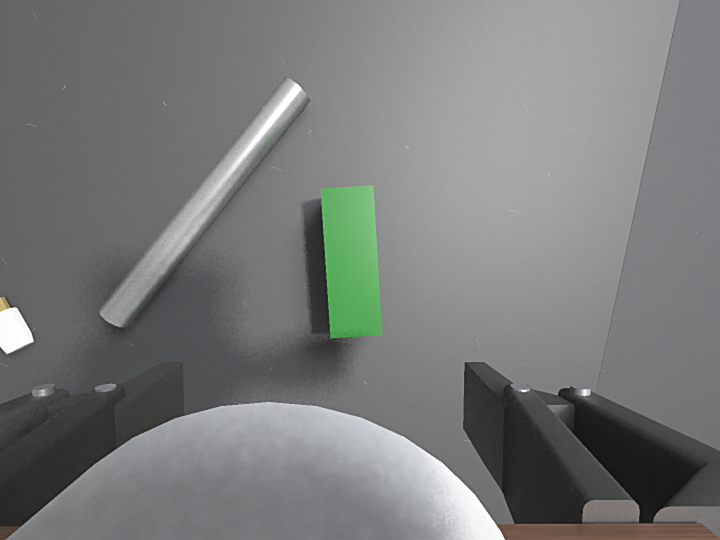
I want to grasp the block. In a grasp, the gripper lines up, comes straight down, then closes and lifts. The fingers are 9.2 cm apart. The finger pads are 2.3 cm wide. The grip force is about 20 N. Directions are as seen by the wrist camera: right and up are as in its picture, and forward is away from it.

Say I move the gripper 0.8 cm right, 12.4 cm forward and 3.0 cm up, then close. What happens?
It's held firmly, and lifts cleanly.

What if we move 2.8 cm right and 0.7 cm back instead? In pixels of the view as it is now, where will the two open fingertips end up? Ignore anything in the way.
(263, 403) and (559, 403)

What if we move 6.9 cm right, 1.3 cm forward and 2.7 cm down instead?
(391, 460) and (645, 460)

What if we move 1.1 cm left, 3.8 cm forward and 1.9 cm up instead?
(197, 322) and (415, 322)

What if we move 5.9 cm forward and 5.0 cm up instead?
(238, 252) and (431, 253)

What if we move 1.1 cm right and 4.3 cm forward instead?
(252, 365) and (464, 365)

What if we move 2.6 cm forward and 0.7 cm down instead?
(213, 393) and (446, 392)

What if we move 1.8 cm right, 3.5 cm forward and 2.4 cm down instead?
(262, 428) and (484, 428)
